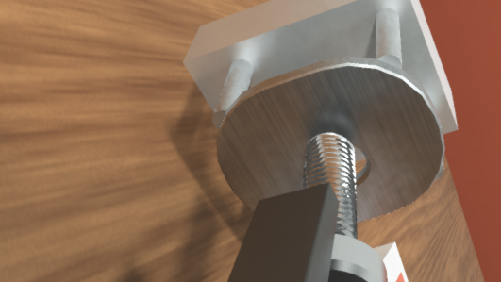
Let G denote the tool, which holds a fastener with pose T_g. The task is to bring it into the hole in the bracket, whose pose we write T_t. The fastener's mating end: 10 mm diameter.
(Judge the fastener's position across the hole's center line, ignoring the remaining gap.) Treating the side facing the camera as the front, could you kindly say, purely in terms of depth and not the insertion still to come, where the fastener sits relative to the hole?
In front of it
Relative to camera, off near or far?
Near
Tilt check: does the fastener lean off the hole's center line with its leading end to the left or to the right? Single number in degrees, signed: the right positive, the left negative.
-2
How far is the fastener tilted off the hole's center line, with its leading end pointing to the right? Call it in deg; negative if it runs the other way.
-2
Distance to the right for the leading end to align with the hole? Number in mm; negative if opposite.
2.5
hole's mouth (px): (341, 166)
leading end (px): (329, 152)
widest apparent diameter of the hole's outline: 51 px
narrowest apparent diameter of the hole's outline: 41 px
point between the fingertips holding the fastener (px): (326, 256)
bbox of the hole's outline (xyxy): [315, 145, 366, 186]
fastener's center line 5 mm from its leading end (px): (329, 167)
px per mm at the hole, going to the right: 4.9
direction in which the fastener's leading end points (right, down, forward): [-0.08, -0.60, 0.79]
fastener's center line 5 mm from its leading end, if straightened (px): (328, 167)
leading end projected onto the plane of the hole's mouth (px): (330, 145)
